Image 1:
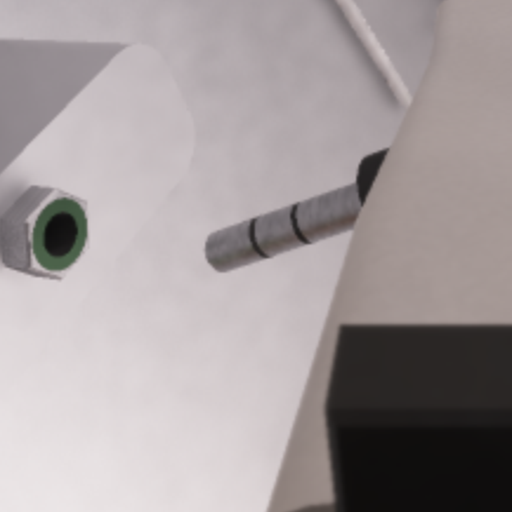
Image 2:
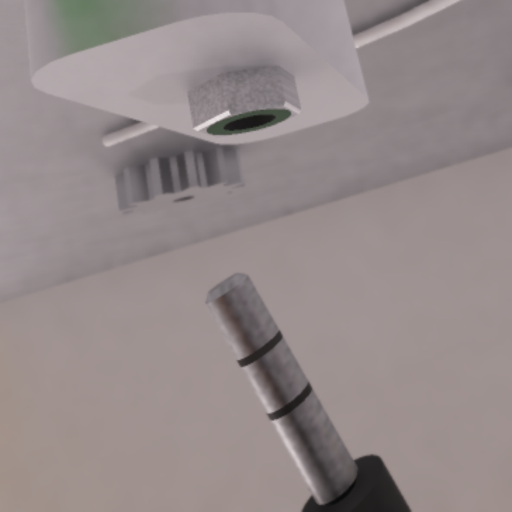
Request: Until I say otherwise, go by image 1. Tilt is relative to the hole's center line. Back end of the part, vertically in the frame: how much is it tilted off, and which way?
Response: 21.0°, up
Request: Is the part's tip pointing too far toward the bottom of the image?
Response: Yes
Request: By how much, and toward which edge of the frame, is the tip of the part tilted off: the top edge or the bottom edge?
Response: 21.0° toward the bottom edge
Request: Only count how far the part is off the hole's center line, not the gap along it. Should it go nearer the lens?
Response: Yes
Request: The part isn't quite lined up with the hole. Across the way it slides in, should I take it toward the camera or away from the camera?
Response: toward
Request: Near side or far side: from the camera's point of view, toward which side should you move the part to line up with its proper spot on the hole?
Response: Near side
